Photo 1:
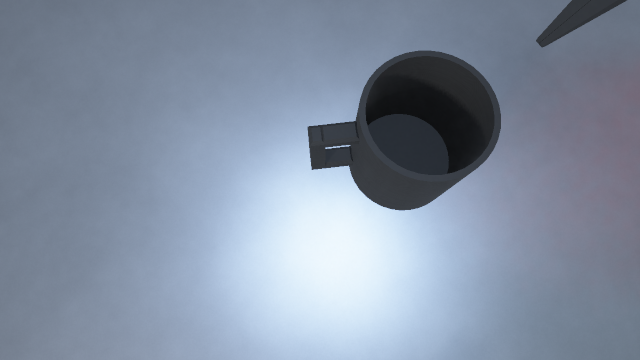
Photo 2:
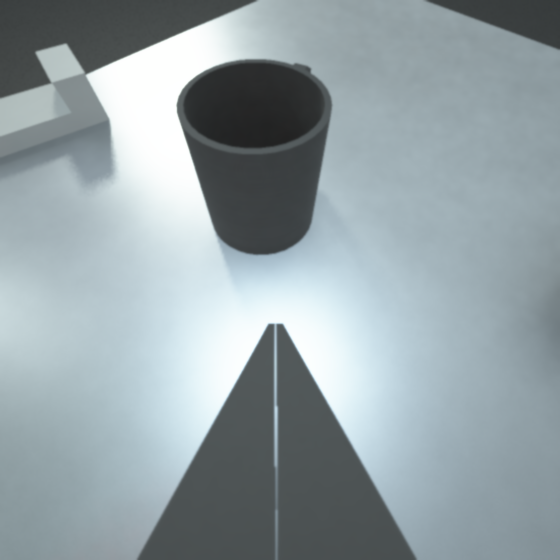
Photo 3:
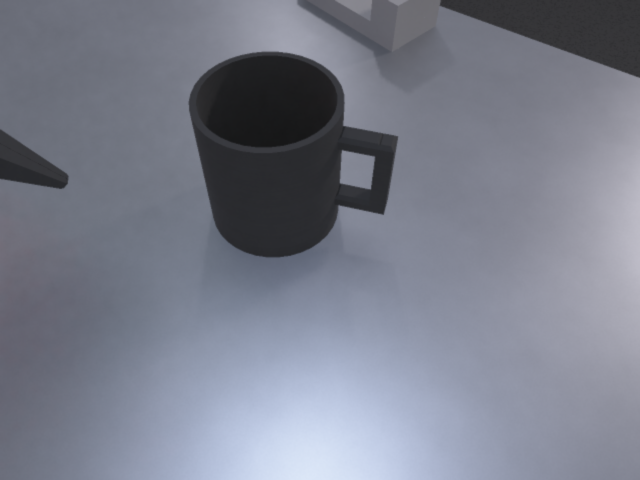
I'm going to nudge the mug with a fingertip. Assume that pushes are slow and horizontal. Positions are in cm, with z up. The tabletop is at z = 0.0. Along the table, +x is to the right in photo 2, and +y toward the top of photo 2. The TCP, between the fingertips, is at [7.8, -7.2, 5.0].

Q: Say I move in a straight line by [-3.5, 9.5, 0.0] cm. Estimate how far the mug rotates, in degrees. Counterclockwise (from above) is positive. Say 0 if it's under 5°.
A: -25

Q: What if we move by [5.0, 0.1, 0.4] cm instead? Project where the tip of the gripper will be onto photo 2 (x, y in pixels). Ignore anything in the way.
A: [396, 323]

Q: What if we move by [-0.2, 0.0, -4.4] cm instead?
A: [272, 350]
